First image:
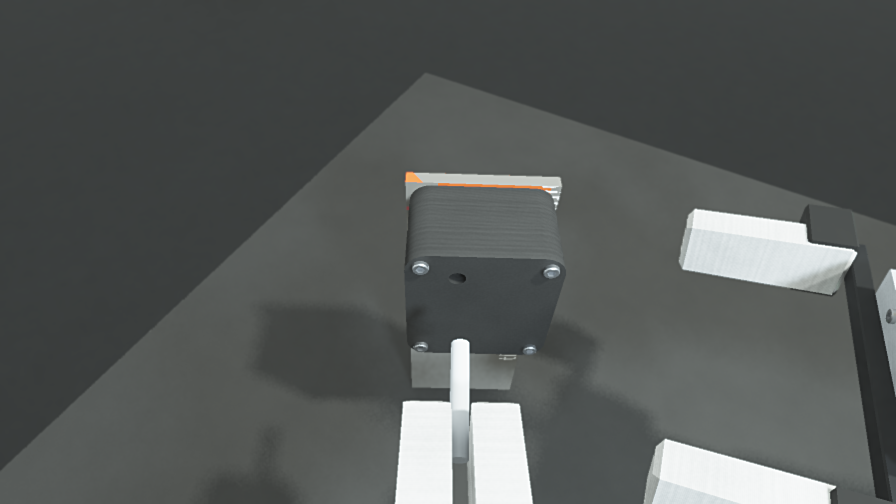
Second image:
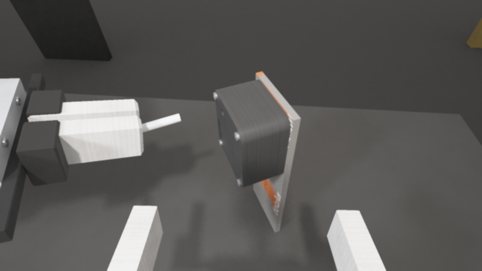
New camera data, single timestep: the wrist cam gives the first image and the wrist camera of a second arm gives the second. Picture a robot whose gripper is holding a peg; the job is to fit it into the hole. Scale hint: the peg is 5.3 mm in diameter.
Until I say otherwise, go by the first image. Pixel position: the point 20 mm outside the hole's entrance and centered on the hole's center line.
[457, 328]
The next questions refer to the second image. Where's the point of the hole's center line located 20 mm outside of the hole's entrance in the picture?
[195, 120]
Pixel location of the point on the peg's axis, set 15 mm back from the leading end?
[157, 123]
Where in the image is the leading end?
[179, 117]
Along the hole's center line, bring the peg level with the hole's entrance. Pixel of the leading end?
[222, 106]
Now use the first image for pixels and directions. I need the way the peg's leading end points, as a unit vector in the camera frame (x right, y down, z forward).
[0.02, -0.78, 0.62]
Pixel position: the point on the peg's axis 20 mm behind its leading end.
[459, 408]
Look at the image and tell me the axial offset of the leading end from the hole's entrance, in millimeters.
29.8 mm
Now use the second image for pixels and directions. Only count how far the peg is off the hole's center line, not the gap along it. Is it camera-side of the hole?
Yes.
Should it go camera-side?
No.
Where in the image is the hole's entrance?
[222, 113]
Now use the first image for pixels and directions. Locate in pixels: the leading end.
[460, 343]
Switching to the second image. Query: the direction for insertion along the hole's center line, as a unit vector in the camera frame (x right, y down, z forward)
[0.93, -0.28, 0.24]
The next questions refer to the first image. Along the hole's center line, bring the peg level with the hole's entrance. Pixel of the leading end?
[459, 266]
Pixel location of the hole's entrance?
[457, 278]
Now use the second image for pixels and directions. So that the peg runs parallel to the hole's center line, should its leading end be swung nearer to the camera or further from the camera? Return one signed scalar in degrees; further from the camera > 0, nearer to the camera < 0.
2
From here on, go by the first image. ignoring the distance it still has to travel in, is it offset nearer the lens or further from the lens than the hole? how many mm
nearer the lens, 6.6 mm
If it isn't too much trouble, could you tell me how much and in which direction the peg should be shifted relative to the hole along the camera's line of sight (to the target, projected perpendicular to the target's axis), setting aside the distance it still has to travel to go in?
6.6 mm away from the camera
